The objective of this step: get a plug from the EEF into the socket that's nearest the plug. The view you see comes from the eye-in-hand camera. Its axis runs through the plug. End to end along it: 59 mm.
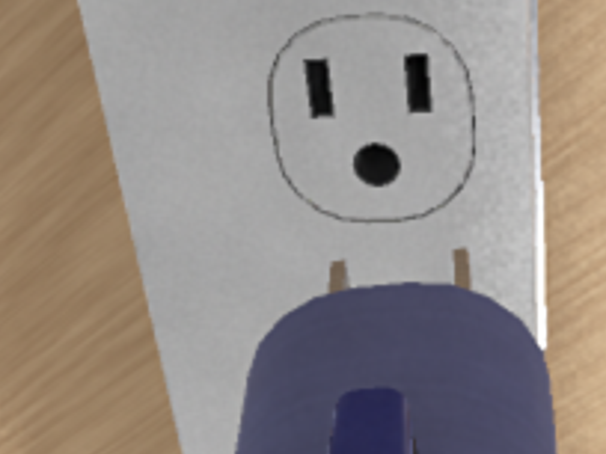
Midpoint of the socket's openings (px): (372,123)
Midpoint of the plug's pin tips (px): (409,319)
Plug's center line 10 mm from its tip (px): (408,374)
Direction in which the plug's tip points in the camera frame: [0.00, -0.67, 0.74]
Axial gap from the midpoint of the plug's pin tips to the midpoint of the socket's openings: 46.5 mm
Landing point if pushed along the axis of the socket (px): (427,122)

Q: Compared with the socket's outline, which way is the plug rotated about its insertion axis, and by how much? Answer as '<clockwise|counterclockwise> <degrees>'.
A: counterclockwise 3

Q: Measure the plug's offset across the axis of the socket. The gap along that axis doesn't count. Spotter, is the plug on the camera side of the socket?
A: Yes

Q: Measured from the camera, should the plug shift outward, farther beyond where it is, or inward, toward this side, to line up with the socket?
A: Outward

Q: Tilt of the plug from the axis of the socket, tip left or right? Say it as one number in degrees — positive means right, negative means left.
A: -2
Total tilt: 2 degrees
